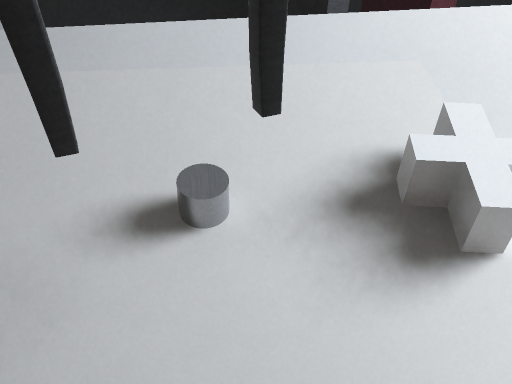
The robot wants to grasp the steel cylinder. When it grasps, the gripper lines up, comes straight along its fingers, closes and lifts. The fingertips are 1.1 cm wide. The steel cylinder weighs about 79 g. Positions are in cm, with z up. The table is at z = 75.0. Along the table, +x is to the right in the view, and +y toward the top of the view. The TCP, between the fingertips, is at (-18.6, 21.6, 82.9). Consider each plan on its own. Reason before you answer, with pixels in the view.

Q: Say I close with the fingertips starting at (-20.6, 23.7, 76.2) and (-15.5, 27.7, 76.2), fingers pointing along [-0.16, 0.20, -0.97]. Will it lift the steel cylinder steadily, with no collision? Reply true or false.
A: Open fingertips: (146, 213) and (255, 159)
Their height above the table: 1.2 cm
Way in: clear.
The fingers overlap it by 1.0 cm from their tips.
Width at the pads: 2.5 cm
Once gripped, the pads press on it head-on.
Weight: about 79 g
Center of mass: (203, 195)
The pads can hold that.
Answer: true

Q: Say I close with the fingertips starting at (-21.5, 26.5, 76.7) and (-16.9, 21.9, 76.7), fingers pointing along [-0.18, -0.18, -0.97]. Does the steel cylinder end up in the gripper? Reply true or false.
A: Open fingertips: (134, 166) and (221, 238)
Their height above the table: 1.7 cm
Way in: clear.
The fingers overlap it by 0.5 cm from their tips.
They only catch its edge, so the first finger pushes it aside.
Answer: false

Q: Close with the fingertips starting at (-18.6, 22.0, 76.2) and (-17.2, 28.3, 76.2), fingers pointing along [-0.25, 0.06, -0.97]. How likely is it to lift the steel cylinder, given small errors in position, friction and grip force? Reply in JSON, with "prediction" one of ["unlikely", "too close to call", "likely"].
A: Open fingertips: (184, 242) and (222, 151)
Their height above the table: 1.2 cm
Way in: clear.
The fingers overlap it by 1.0 cm from their tips.
Width at the pads: 2.5 cm
Once gripped, the pads press on it head-on.
Weight: about 79 g
Center of mass: (203, 195)
The pads can hold that.
Answer: {"prediction": "likely"}

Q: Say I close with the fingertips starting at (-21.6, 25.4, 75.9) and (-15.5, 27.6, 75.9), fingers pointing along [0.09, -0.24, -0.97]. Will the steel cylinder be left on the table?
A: Open fingertips: (132, 193) and (254, 166)
Their height above the table: 0.9 cm
Way in: clear.
The fingers overlap it by 1.0 cm from their tips.
They meet a corner or a slope.
That's too steep for friction to hold.
Answer: Yes.

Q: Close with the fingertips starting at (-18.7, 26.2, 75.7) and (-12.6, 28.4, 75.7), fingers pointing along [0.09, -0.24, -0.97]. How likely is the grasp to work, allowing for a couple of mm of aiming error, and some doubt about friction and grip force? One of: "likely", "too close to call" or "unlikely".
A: Open fingertips: (191, 186) and (307, 160)
Their height above the table: 0.7 cm
Way in: a finger hits the steel cylinder at (189, 167).
Answer: unlikely

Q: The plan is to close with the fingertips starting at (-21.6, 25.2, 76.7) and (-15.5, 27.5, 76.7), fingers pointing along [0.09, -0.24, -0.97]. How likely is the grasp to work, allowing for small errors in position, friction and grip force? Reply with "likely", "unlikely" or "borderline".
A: Open fingertips: (129, 184) and (255, 157)
Their height above the table: 1.7 cm
Way in: clear.
The fingers overlap it by 0.3 cm from their tips.
They meet a corner or a slope.
That's too steep for friction to hold.
Answer: unlikely

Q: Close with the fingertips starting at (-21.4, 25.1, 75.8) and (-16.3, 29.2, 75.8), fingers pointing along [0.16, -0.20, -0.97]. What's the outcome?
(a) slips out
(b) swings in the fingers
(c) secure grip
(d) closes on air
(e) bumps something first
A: Open fingertips: (135, 197) and (239, 147)
Their height above the table: 0.8 cm
Way in: clear.
Between the pads: nothing. They close 0.3 cm to the side of it.
Answer: d

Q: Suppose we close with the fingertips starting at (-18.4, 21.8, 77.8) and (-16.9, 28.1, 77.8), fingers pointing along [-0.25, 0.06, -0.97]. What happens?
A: Open fingertips: (188, 221) and (226, 130)
Their height above the table: 2.8 cm
Way in: clear.
Between the pads: nothing. They close 0.7 cm short of it.
Answer: The fingers miss it, and close on air.
